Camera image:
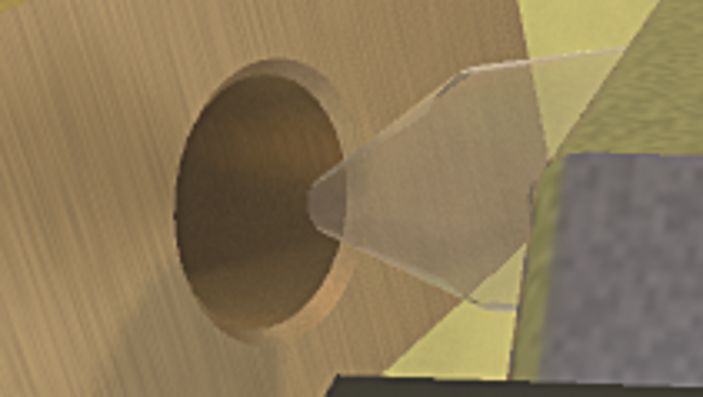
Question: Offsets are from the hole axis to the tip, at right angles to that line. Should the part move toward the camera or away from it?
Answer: away

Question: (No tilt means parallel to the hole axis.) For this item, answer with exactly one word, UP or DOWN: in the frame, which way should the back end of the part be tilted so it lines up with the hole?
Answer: DOWN

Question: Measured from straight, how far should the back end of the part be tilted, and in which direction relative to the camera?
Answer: 6°, away from the camera

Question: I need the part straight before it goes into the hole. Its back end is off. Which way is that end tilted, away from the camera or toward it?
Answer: Toward the camera.

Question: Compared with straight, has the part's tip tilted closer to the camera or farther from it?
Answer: Farther from the camera.
